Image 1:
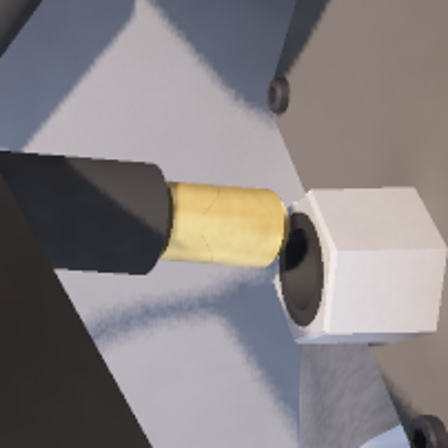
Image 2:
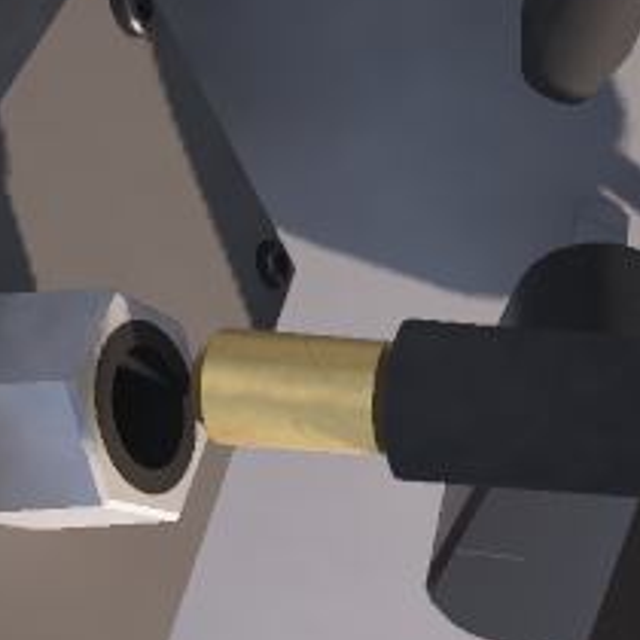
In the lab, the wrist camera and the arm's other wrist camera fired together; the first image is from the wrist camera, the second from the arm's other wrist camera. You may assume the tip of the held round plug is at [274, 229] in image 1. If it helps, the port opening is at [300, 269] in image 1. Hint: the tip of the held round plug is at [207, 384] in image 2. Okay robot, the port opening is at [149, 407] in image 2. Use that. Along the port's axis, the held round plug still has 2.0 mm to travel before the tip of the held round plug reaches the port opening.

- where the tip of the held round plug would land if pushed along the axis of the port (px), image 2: [179, 386]
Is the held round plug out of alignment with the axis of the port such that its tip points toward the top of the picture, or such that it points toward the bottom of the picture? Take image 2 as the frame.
up
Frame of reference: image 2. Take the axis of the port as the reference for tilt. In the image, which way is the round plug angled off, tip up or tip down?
Tip up
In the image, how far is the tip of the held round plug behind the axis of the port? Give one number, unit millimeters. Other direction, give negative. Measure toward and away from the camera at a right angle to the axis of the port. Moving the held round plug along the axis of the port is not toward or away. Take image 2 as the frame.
4.2
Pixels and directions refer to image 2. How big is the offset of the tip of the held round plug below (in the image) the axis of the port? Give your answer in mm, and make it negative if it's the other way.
-1.4
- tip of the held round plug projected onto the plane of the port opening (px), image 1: [294, 228]
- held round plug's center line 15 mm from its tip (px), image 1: [136, 218]
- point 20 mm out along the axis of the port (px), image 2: [435, 388]
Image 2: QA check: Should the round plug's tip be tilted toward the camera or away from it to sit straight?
The tip should be tilted 6° away from the camera.
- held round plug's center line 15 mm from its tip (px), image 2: [419, 400]
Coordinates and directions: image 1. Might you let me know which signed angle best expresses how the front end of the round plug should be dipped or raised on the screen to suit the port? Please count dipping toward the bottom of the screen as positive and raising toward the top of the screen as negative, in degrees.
-6°
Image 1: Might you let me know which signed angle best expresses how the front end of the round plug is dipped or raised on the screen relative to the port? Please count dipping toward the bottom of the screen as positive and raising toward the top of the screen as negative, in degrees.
+6°
